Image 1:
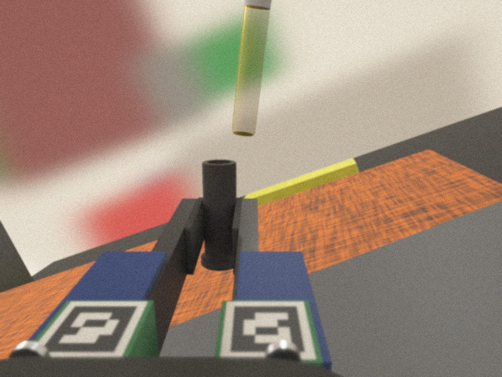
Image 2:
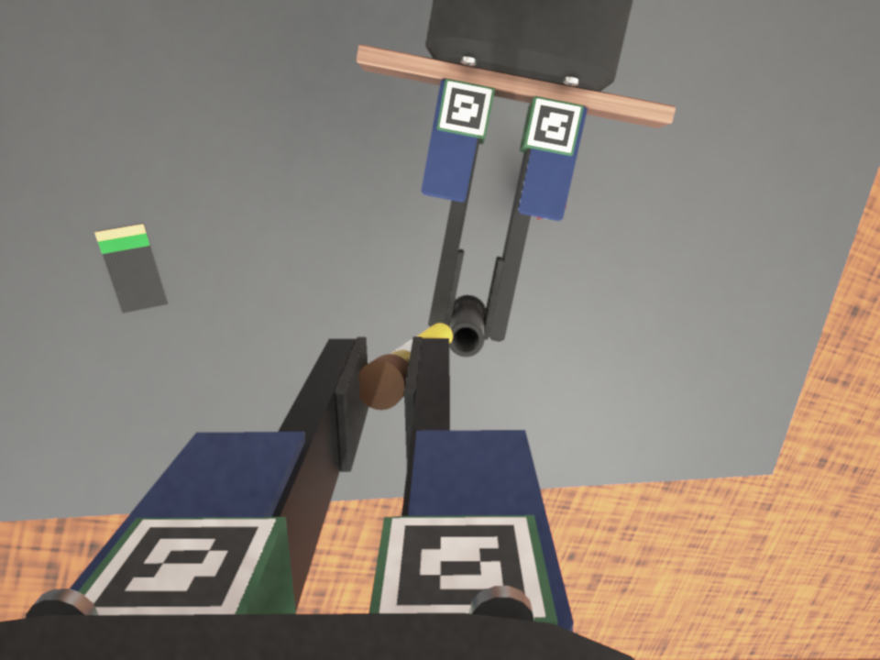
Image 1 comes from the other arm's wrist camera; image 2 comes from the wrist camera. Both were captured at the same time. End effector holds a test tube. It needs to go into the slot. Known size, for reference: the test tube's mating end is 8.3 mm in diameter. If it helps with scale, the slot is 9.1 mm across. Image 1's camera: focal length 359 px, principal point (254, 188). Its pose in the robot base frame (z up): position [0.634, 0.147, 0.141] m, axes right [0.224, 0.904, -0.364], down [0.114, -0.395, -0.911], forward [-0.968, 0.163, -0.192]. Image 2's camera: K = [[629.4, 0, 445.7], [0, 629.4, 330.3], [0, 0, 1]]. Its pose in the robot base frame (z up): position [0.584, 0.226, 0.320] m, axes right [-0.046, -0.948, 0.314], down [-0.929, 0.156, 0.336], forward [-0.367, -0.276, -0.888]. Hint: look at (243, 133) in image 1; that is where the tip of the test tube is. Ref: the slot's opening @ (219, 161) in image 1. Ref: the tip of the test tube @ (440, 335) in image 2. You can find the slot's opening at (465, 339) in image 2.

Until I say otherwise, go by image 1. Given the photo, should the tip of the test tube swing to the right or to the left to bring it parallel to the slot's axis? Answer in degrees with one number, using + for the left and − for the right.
-6
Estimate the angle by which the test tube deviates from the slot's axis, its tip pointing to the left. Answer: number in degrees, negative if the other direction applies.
6
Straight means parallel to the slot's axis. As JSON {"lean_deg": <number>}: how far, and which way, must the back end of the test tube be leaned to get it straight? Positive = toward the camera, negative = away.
{"lean_deg": -7}
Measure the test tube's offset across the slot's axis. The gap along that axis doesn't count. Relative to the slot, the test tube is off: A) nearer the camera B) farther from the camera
A
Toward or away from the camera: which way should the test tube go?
Away from the camera
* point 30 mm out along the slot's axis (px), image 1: (217, 76)
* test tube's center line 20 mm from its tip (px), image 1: (249, 75)
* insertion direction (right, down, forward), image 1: [-0.01, 0.97, 0.24]
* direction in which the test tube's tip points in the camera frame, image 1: [-0.12, 0.93, 0.35]
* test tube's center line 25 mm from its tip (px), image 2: (427, 346)
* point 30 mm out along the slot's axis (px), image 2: (464, 366)
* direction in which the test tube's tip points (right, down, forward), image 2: [0.14, -0.12, 0.98]
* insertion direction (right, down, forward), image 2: [0.05, -0.25, 0.97]
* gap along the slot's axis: 10.6 mm
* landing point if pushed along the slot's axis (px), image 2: (442, 327)
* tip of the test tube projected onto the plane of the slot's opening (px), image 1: (243, 163)
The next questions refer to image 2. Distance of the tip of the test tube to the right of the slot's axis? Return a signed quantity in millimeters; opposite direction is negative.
-8.3
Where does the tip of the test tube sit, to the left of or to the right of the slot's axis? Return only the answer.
left
